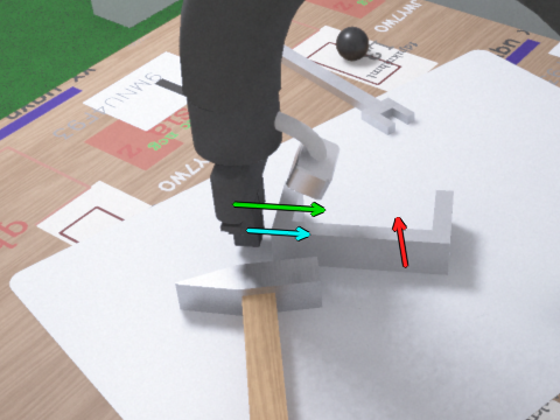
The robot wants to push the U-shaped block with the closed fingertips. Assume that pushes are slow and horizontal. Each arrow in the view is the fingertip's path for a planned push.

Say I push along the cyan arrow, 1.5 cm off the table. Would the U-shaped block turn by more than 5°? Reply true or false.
false
